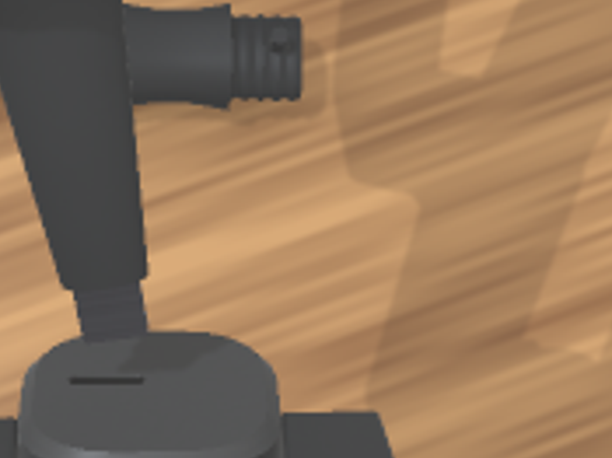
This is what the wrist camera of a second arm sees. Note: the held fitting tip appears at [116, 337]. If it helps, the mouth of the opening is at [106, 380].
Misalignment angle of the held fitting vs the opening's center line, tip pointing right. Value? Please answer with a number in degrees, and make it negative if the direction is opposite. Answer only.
+9

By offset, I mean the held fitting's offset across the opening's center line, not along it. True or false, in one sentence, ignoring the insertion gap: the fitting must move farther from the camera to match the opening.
True, it must move farther from the camera.

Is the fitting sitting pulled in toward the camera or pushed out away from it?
Pulled in toward the camera, 1.7 mm.

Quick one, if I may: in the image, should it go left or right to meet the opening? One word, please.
left

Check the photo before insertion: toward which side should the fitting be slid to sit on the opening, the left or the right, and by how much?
The left, 1.0 mm

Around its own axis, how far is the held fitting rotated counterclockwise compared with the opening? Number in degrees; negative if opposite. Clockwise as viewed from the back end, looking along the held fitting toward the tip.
-2

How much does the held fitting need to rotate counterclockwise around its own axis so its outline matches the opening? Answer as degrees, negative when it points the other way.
+2
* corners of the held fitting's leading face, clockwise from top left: [83, 339], [150, 331], [149, 335], [83, 344]
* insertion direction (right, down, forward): [-0.01, 0.83, 0.55]
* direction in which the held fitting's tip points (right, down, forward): [0.15, 0.82, 0.55]
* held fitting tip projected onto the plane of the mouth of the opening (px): [118, 389]
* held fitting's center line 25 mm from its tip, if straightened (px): [108, 47]
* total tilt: 9°
